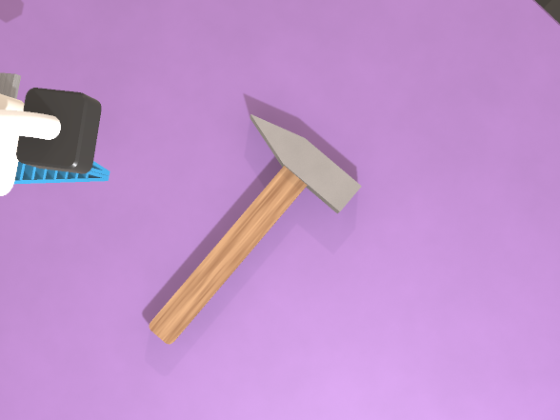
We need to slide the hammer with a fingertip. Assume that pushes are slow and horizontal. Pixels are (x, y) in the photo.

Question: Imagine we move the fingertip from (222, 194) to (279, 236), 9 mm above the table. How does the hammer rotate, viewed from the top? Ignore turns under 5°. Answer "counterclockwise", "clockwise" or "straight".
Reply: counterclockwise
